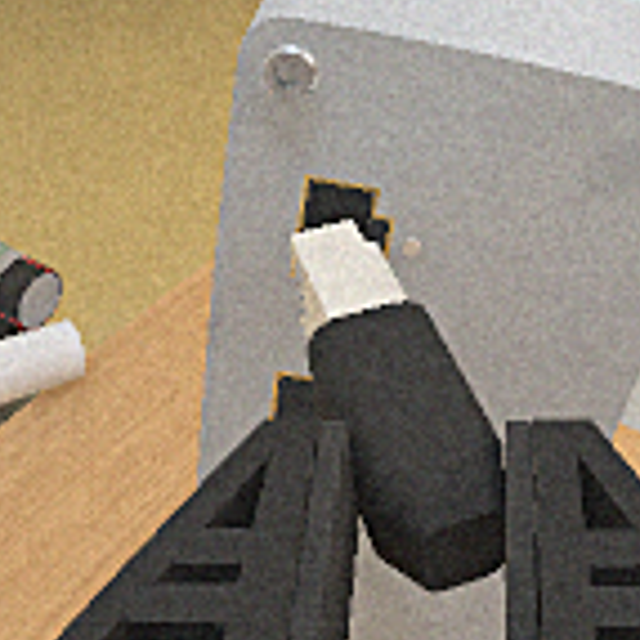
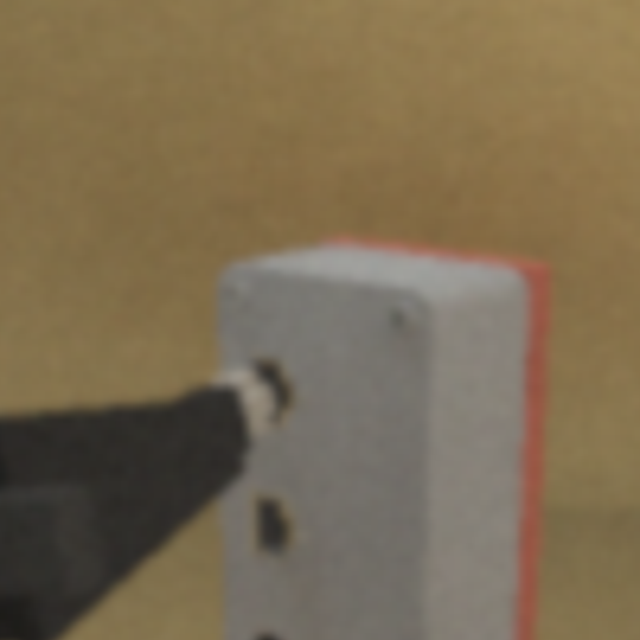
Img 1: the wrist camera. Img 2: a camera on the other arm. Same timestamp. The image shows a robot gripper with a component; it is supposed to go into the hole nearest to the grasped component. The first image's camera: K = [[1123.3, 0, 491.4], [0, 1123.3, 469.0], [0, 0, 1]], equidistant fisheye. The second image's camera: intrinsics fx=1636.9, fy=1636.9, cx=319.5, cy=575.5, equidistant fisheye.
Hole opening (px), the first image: (333, 232)
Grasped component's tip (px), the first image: (325, 270)
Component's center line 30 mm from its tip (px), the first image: (423, 472)
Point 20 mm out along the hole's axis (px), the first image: (310, 344)
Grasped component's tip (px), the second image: (245, 401)
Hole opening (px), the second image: (268, 391)
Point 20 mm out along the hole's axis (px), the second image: (195, 412)
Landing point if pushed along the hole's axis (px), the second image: (268, 395)
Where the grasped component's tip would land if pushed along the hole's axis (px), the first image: (332, 238)

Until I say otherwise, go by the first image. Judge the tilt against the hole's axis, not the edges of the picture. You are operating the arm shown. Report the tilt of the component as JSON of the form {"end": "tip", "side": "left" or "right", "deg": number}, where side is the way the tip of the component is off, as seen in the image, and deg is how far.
{"end": "tip", "side": "left", "deg": 23.1}

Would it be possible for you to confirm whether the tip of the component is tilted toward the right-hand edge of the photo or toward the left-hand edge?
It is tilted toward the left-hand edge.

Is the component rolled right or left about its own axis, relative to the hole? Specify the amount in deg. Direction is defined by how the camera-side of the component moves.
Left, 13.2°
